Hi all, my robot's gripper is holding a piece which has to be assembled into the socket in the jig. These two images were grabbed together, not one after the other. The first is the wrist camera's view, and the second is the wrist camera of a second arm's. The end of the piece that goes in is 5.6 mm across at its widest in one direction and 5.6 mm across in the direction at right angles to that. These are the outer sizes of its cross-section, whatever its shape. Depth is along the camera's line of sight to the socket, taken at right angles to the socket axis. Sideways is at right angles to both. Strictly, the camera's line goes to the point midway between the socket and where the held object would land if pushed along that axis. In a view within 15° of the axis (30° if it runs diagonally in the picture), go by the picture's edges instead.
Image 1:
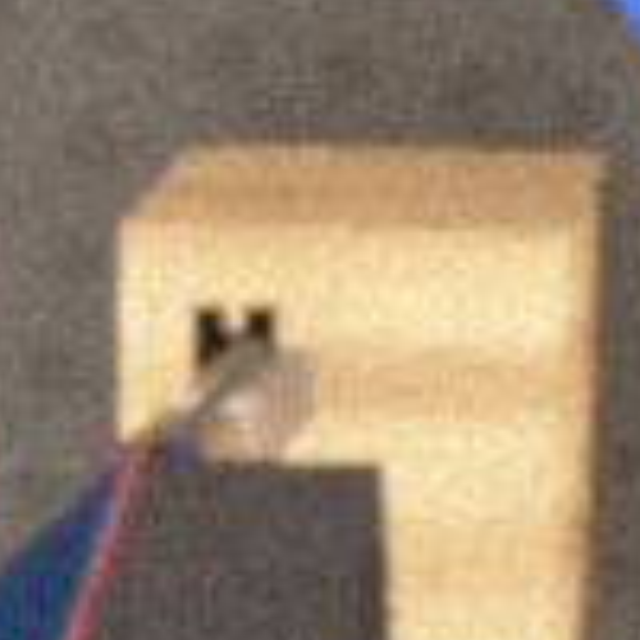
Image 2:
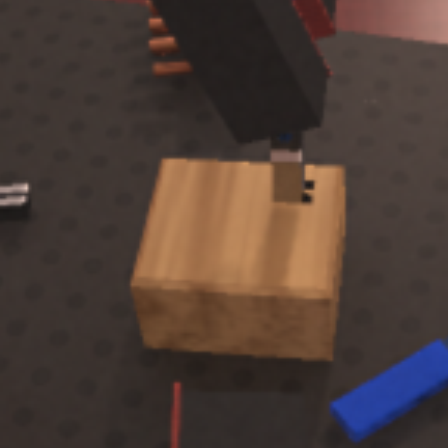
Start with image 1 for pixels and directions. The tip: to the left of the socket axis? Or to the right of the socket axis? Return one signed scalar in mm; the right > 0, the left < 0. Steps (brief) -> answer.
Tip at [277, 378], socket at [235, 346]
Gap along the axis ≈ 3.0 mm
Pushed straight in, it lands at [285, 362]
Its miss has a component of 52.4 px to the right
Scale that way ≈ 13.69 px/mm
Offset = 52.4 / 13.69 = 3.8 mm
=> 3.8
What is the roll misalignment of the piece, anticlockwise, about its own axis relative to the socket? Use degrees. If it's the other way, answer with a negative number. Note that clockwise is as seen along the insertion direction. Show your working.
Across its tip, its midline runs from [240, 374] to [314, 382]
Matched to the socket, that would run from [240, 374] to [314, 382]
So it's rolled about 0°
=> 0
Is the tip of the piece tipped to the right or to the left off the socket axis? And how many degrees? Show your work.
Tip at [277, 378]
30 mm back along its center line: [69, 577]
If it were straight, that would be at [172, 580]
The difference has a component of 91.8 px to the left
At about 17.34 px/mm, that's 91.8 / 17.34 = 5.3 mm
Its tail end leans asin(5.3 / 30) = 10° that way, so its tip points to the right
=> 10° right
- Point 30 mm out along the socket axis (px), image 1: [122, 536]
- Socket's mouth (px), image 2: [297, 191]
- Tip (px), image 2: [289, 194]
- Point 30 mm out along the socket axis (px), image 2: [291, 79]
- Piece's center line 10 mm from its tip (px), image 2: [287, 152]
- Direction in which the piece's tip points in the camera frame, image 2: [0.03, 0.87, 0.49]
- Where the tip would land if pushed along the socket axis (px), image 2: [289, 204]
